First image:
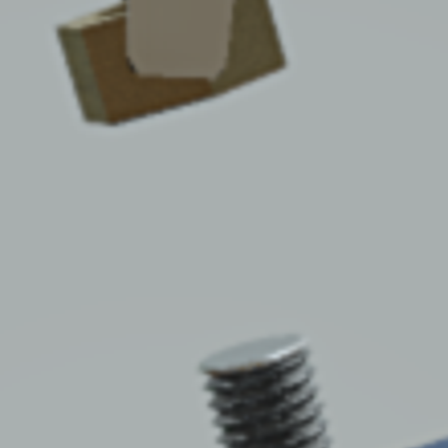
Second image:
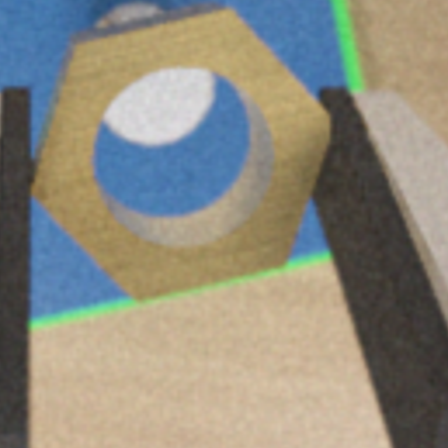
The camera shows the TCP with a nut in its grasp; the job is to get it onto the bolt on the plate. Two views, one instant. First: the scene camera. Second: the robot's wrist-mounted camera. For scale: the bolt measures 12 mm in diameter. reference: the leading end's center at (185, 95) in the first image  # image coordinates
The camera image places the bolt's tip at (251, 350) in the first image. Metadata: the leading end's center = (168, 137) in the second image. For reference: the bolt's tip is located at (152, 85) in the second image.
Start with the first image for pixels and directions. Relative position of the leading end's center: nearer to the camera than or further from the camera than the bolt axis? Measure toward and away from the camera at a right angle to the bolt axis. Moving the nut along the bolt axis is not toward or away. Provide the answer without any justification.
Nearer

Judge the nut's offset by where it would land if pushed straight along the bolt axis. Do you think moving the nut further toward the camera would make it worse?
Yes

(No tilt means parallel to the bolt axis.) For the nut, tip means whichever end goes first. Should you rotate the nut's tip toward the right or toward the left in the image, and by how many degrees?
Toward the left, 3°

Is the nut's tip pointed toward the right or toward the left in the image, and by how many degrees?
Toward the right, 3°

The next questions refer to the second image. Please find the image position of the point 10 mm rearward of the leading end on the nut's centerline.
(183, 157)

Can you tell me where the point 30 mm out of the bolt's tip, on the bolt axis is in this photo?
(184, 146)

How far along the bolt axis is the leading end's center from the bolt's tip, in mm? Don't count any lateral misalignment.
27.1 mm

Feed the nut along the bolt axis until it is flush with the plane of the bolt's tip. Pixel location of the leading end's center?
(142, 83)

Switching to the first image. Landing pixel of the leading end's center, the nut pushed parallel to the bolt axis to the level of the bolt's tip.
(250, 352)
